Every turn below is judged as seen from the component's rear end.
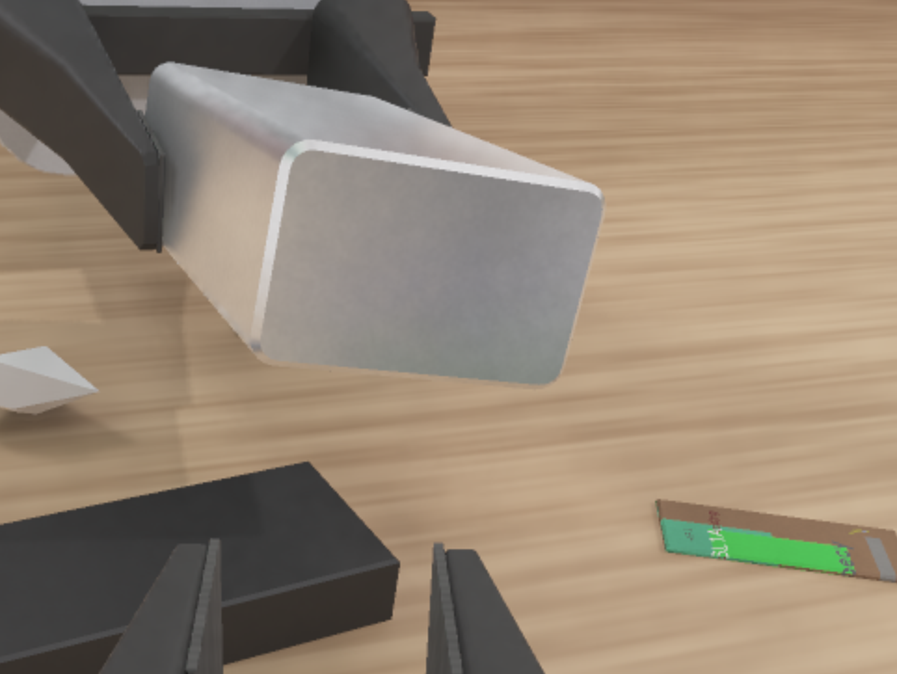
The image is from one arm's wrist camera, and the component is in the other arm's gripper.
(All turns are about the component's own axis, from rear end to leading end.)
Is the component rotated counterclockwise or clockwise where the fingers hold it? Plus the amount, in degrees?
counterclockwise, 9°
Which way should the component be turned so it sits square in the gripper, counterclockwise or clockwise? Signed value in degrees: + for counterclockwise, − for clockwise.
-9
